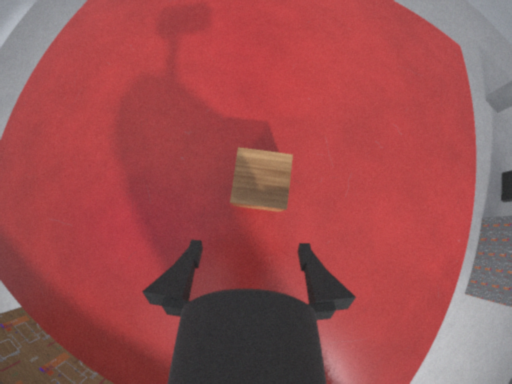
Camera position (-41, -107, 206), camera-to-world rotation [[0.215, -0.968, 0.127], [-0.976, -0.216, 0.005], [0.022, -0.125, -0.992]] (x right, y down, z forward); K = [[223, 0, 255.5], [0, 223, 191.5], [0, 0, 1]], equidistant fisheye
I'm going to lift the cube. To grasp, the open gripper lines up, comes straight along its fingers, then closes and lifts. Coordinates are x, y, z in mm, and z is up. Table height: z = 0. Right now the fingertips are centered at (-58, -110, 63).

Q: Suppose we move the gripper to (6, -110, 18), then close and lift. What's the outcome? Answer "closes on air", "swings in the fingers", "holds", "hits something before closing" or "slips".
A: holds

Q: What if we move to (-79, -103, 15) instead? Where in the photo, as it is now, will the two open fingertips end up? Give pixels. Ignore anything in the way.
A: (201, 259) and (273, 262)

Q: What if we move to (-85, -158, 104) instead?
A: (271, 325) and (382, 313)
